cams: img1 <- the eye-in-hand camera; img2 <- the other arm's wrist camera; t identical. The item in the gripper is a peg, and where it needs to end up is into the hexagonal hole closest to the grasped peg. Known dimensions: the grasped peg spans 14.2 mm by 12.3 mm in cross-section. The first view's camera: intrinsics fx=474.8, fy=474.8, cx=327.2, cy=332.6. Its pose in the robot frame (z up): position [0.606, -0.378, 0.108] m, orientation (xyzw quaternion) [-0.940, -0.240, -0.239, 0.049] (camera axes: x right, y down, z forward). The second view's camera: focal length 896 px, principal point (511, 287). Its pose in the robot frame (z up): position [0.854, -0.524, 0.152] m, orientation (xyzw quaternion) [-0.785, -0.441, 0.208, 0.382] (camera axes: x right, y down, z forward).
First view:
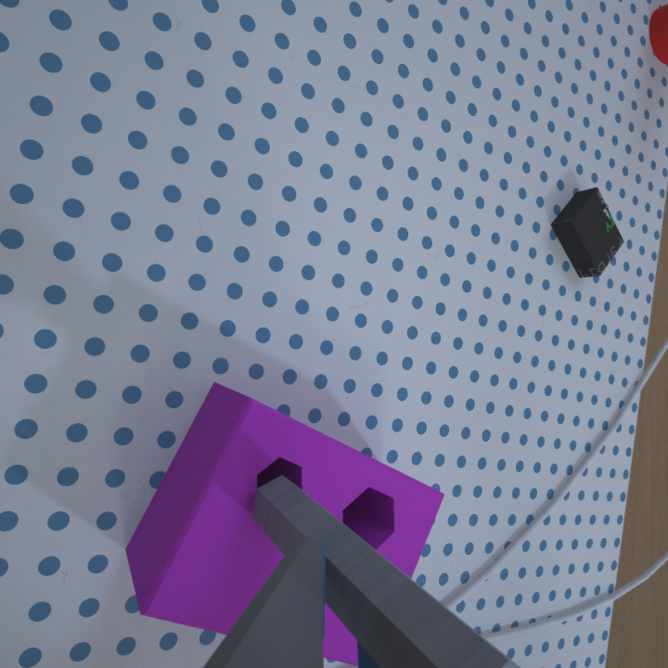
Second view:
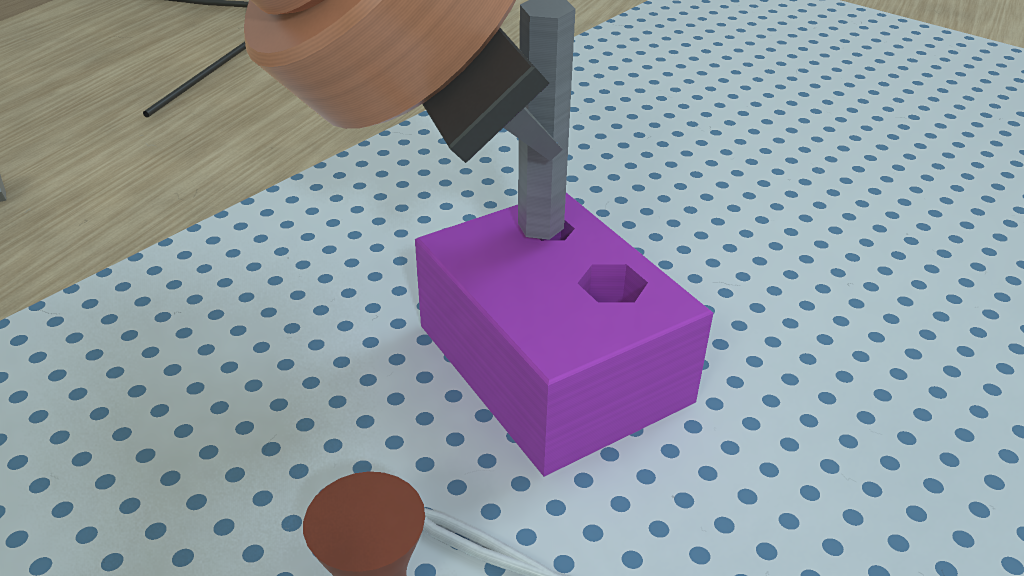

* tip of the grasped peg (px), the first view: (277, 502)
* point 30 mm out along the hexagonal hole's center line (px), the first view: (336, 529)
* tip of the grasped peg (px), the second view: (540, 225)

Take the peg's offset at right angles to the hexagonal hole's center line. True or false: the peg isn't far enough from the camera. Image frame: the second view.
True

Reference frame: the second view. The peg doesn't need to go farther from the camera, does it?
Yes, it does.
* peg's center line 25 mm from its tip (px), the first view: (324, 549)
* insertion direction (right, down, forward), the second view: [-0.01, 0.78, 0.62]
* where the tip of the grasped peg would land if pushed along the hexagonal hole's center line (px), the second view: (540, 232)

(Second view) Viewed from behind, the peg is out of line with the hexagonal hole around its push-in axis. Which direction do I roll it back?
Counterclockwise

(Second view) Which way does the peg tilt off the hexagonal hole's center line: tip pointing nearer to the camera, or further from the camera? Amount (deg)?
3° further
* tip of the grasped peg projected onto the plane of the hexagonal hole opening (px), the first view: (273, 499)
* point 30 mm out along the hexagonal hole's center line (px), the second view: (555, 142)
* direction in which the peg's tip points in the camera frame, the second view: [0.00, 0.75, 0.66]
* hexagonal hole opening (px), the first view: (280, 484)

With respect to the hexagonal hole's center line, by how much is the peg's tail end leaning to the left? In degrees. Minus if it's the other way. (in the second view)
0
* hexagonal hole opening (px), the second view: (551, 228)
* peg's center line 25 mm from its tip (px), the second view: (542, 156)

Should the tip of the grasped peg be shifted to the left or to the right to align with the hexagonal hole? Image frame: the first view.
right

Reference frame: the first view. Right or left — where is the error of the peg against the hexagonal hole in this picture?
Left
